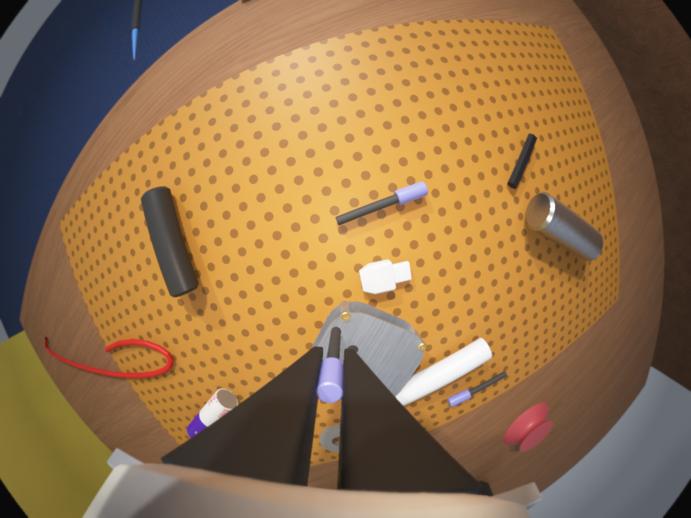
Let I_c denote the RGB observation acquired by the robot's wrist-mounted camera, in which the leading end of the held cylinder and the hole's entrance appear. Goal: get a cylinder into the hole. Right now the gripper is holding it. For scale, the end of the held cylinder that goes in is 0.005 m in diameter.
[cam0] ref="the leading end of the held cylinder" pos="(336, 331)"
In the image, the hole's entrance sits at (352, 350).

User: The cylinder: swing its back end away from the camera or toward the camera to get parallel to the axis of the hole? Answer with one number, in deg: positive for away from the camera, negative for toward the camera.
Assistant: +5
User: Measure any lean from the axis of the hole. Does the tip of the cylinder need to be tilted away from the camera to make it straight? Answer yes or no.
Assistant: no
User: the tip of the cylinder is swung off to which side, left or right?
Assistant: right
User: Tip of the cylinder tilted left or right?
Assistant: Right
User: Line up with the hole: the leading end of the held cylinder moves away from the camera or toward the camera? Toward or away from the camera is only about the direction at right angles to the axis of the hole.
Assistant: away
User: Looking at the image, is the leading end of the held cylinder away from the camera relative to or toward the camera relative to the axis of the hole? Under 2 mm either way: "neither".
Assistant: toward
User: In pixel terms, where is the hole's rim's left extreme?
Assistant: (346, 350)
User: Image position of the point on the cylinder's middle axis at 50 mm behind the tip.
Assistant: (329, 389)
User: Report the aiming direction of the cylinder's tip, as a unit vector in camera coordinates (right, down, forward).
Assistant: [0.01, -0.11, 0.99]
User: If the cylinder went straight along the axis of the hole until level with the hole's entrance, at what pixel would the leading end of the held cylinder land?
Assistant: (335, 324)
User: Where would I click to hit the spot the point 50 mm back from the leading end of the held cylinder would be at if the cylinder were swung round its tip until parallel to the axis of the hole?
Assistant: (338, 398)
